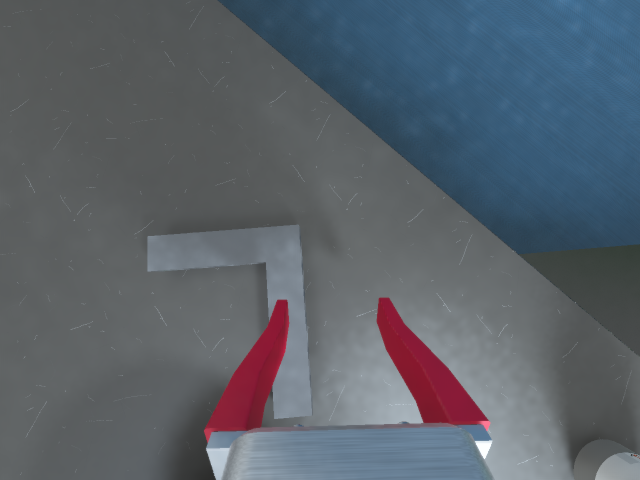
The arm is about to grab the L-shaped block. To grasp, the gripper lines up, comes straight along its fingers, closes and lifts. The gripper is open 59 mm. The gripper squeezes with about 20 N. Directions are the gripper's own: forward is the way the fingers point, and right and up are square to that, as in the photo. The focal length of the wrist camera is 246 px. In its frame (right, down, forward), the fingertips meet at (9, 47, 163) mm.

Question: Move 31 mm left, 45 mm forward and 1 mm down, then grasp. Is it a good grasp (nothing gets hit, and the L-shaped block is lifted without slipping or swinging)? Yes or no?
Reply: Yes

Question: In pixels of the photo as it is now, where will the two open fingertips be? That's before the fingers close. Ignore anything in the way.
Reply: (256, 277) and (327, 276)
